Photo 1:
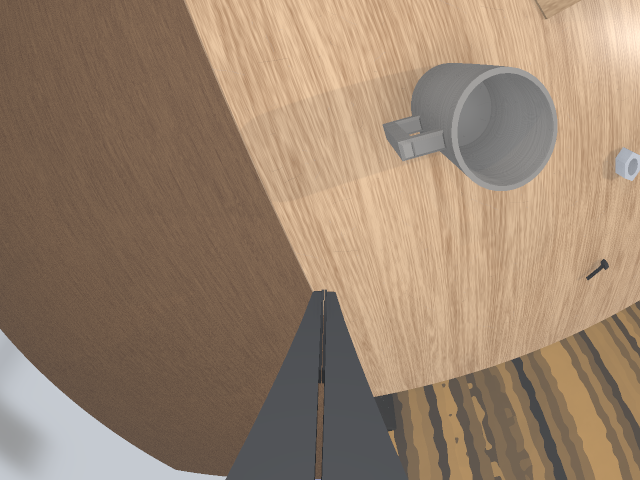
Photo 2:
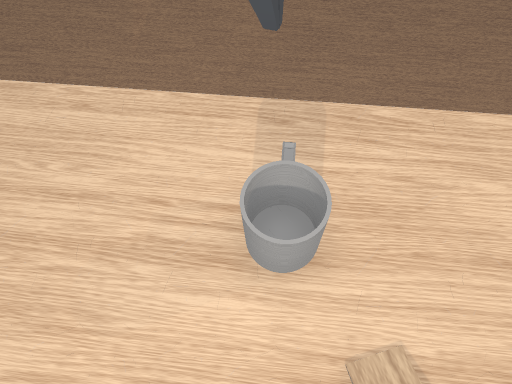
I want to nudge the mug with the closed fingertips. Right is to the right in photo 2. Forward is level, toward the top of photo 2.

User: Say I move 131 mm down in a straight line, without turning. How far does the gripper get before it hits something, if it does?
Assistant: All the way
